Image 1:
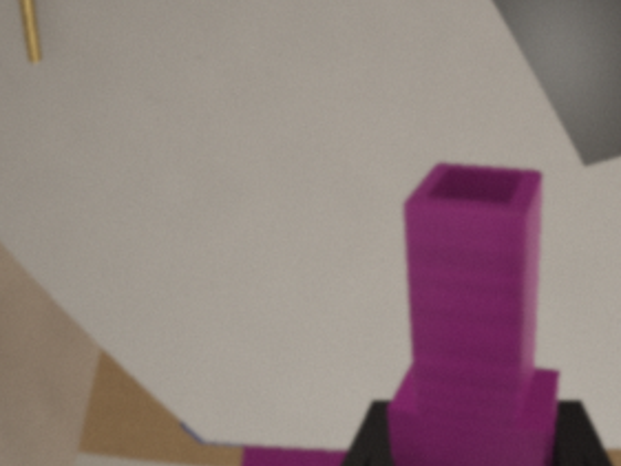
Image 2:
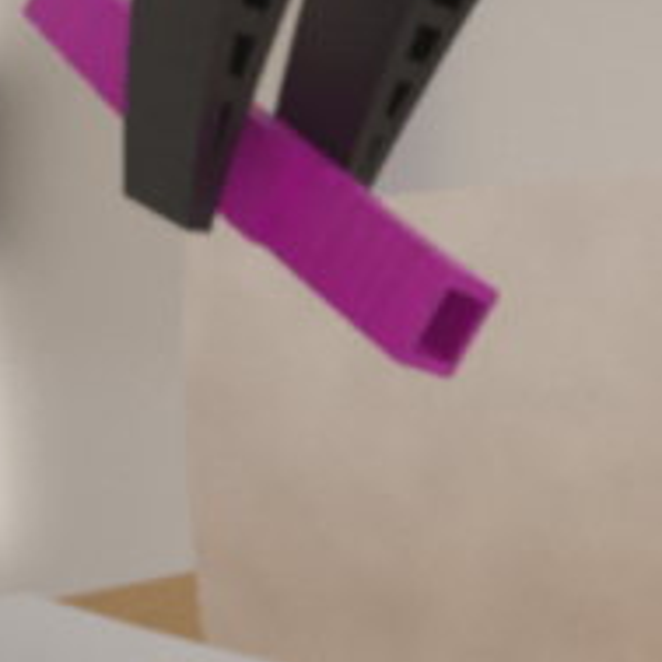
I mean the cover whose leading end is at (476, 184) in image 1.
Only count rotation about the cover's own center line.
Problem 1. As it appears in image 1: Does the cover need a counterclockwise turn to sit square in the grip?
Yes

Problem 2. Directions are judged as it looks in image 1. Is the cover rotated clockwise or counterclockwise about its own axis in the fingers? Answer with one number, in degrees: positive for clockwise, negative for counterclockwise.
+13

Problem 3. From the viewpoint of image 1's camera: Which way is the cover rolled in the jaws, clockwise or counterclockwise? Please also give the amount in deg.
Clockwise, 13 degrees

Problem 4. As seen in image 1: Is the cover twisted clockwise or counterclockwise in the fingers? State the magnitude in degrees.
Clockwise, 13 degrees
